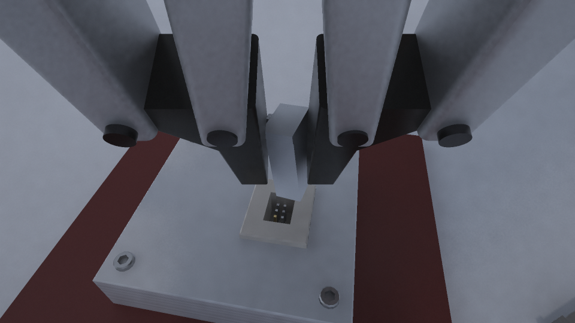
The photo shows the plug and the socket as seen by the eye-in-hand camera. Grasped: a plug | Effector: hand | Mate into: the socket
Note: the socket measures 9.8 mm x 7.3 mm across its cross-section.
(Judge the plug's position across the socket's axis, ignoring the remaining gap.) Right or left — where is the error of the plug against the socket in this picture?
Right
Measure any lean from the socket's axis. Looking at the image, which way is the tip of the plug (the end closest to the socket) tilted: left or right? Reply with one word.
right
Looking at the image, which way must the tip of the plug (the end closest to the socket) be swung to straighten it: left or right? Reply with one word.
left
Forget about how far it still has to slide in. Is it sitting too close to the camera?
No
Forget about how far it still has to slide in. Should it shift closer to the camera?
Yes
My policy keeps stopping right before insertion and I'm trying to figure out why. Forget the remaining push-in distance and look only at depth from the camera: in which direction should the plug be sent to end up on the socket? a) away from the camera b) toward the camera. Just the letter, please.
b
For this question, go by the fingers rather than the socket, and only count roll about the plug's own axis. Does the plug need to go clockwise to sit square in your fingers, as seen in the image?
No
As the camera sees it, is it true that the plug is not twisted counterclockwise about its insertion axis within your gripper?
Yes
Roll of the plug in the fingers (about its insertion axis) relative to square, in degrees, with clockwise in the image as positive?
22°
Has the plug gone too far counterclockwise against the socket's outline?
No
